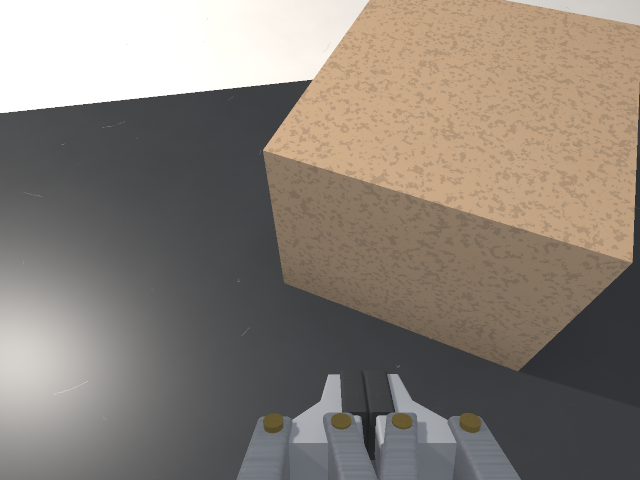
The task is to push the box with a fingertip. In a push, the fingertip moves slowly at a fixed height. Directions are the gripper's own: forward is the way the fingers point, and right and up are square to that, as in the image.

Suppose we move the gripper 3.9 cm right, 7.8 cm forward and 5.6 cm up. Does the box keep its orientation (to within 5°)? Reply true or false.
true

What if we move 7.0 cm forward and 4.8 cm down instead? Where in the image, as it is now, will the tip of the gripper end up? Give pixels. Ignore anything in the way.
[347, 379]

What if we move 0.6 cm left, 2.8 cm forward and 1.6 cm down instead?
[336, 377]
